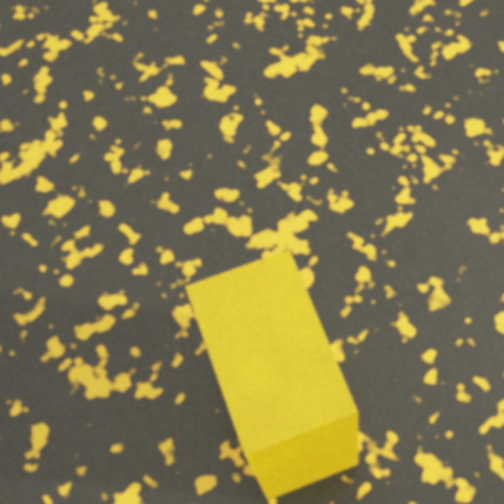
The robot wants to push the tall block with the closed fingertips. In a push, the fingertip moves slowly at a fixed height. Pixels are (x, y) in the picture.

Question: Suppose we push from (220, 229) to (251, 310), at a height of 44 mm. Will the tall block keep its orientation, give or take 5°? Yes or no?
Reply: Yes

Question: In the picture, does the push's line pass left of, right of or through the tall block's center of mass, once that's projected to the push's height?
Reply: Through it

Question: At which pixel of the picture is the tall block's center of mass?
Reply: (278, 381)

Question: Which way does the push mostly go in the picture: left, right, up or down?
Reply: down
